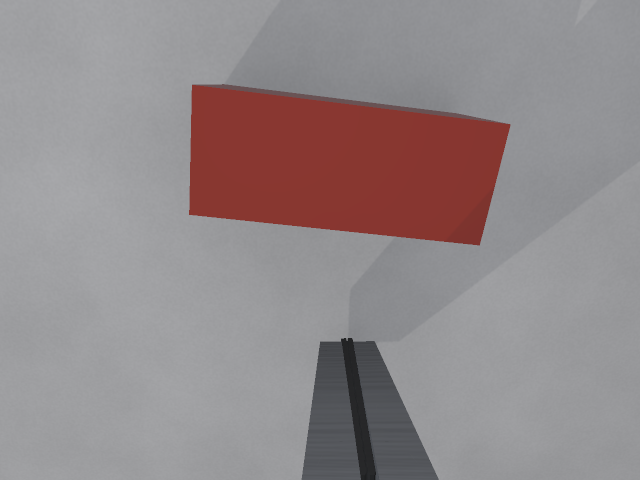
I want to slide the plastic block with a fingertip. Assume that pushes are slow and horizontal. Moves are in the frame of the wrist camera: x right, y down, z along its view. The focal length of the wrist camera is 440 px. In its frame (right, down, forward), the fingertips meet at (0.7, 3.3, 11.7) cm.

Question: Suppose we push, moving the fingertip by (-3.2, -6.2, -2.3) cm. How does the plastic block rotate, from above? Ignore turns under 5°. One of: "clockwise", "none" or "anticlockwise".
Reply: clockwise
